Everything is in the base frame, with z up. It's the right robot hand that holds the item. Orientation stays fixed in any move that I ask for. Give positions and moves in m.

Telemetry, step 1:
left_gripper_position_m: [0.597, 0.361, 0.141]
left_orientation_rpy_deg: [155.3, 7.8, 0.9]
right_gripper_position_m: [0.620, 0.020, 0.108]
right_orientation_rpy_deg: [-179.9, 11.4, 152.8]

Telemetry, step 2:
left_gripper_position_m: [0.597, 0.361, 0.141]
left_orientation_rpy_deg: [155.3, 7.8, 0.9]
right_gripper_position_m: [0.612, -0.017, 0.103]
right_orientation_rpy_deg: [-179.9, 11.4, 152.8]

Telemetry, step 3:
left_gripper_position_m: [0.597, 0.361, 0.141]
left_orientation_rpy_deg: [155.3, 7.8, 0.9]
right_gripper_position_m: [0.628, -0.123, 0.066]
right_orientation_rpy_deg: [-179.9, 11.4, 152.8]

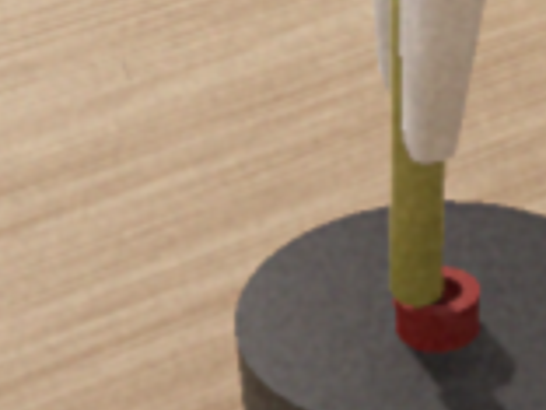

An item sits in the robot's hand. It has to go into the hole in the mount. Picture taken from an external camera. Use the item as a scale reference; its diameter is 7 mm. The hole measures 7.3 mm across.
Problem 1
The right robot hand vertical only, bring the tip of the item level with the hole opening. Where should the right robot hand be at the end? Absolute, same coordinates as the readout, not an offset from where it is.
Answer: [0.628, -0.123, 0.064]
